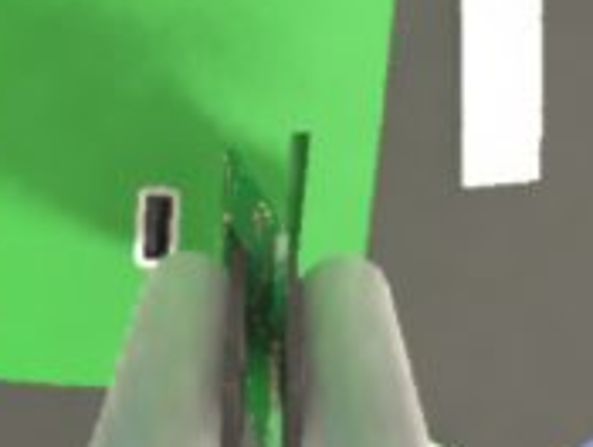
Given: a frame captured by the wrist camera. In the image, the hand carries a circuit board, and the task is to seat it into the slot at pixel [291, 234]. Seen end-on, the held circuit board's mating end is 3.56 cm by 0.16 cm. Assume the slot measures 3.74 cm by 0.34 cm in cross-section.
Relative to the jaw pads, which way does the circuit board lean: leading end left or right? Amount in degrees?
left, 12°
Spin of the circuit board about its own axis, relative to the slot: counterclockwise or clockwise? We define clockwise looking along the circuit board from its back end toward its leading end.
counterclockwise
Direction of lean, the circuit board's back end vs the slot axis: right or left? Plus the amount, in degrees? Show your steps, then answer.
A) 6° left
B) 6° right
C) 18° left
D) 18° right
Leading end at (225, 244)
30 mm back along its center line: (260, 321)
If it were straight, that would be at (237, 321)
The difference has a component of 22.4 px right
At about 7.13 px/mm, that's 22.4 / 7.13 = 3.1 mm
Its back end leans asin(3.1 / 30) = 6° that way, so its leading end points left
Answer: B
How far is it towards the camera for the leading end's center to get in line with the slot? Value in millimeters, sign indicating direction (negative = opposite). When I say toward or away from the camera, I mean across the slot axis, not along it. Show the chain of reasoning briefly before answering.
Leading end at (225, 244), slot at (291, 234)
Gap along the axis ≈ 6.0 mm
Pushed straight in, it lands at (223, 232)
Its miss has a component of 19.2 px closer to the camera
Scale that way ≈ 5.3 px/mm
Offset = 19.2 / 5.3 = 3.6 mm
Answer: -3.6
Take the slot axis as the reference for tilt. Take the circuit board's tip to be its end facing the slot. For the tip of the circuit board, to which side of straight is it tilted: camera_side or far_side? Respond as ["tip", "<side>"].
["tip", "camera_side"]
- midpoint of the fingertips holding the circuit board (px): (265, 305)
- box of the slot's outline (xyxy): [271, 131, 311, 330]
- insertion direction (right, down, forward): [-0.07, -0.22, 0.97]
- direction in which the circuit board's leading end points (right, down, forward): [-0.18, -0.22, 0.96]
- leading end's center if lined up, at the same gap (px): (295, 247)
